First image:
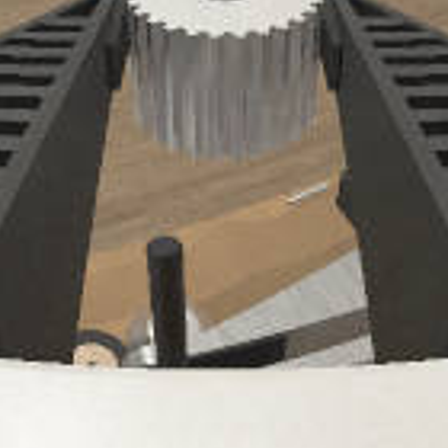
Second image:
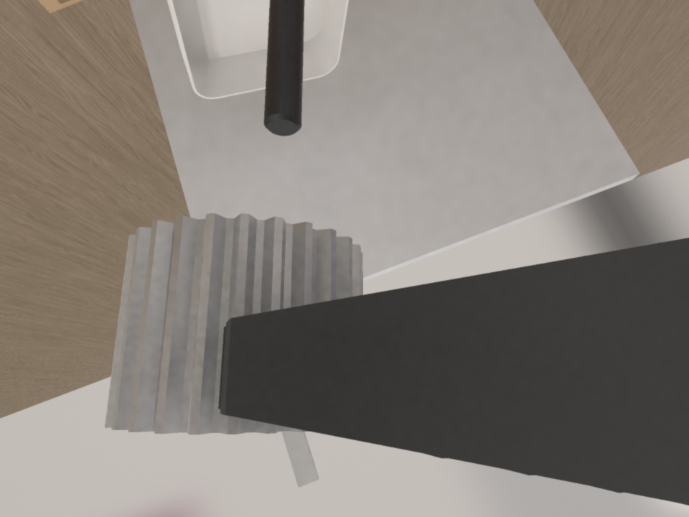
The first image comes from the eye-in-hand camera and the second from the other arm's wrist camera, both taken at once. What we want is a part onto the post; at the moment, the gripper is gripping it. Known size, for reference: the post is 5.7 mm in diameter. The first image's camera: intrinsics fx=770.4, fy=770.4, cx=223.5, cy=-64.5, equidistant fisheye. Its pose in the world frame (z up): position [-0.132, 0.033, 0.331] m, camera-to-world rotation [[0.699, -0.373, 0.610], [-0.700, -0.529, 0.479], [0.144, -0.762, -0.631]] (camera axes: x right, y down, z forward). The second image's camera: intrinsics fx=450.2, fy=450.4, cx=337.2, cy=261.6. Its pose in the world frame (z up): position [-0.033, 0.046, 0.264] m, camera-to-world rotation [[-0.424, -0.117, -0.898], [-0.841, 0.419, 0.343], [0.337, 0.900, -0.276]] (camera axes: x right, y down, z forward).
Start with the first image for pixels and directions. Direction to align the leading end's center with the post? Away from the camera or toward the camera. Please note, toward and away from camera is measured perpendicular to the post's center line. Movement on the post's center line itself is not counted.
Toward

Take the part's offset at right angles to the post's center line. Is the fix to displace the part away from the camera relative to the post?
No
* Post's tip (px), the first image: [164, 245]
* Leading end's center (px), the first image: [224, 105]
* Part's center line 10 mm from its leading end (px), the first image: [224, 44]
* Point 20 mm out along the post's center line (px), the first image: [158, 143]
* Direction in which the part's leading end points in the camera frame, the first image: [0.00, 0.93, 0.37]
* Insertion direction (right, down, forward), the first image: [0.00, 0.93, 0.37]
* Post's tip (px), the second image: [282, 128]
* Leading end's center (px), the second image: [250, 254]
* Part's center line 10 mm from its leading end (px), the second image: [246, 341]
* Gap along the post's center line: 22.9 mm
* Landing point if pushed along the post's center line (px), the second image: [259, 83]
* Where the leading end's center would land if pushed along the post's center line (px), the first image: [224, 223]

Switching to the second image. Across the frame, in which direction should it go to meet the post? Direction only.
right

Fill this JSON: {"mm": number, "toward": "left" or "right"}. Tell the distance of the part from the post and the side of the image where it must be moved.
{"mm": 3.4, "toward": "right"}
